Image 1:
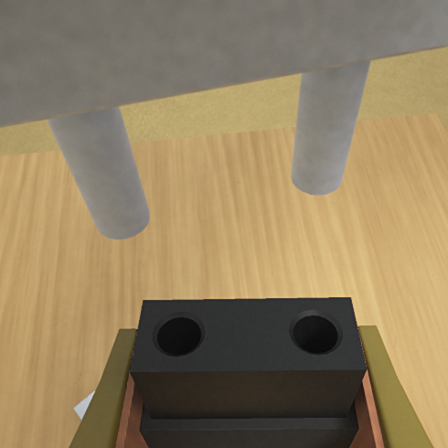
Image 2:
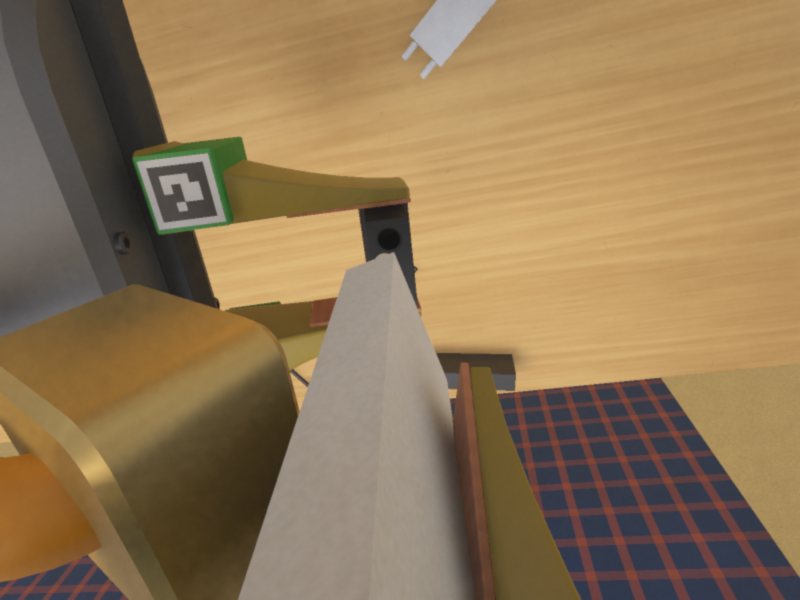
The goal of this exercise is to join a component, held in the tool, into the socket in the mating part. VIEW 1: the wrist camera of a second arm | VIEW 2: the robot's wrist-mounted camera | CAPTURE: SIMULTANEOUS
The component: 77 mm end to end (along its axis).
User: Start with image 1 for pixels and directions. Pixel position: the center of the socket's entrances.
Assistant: (247, 332)
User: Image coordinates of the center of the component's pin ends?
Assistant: (223, 202)
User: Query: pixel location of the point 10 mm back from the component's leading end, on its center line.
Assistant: (214, 92)
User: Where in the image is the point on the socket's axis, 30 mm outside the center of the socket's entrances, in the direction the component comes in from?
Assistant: (243, 85)
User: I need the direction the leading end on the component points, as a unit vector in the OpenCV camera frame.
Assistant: [0.03, 0.56, 0.83]
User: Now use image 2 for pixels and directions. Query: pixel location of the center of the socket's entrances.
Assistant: (393, 272)
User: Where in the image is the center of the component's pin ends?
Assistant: (400, 297)
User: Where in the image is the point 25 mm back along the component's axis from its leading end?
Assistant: (398, 363)
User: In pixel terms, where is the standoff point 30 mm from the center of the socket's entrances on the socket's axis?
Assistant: (406, 327)
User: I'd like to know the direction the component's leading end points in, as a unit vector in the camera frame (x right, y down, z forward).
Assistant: [0.01, -0.42, 0.91]
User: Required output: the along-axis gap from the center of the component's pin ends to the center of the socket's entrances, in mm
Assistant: 20.2
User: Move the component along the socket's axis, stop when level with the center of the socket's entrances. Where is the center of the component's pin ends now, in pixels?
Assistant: (392, 265)
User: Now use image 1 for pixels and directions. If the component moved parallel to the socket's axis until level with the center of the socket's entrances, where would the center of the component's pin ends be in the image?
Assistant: (231, 332)
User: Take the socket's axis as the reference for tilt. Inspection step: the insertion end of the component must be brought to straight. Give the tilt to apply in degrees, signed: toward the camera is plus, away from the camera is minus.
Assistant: 6°
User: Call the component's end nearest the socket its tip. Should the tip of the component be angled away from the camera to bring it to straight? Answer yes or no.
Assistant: no
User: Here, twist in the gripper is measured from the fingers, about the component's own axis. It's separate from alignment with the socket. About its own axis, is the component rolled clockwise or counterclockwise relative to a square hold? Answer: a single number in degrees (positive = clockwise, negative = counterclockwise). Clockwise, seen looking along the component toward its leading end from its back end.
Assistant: -20
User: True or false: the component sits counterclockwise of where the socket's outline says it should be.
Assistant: True.
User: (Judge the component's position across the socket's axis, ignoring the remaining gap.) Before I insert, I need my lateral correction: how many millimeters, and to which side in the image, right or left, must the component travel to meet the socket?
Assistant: 1.8 mm, right
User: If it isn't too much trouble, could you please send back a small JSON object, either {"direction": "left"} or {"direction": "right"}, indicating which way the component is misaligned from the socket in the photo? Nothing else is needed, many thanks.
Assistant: {"direction": "left"}
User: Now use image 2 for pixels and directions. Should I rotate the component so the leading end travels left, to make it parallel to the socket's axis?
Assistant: Yes
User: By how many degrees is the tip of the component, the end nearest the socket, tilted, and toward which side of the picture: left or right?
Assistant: 6° to the right
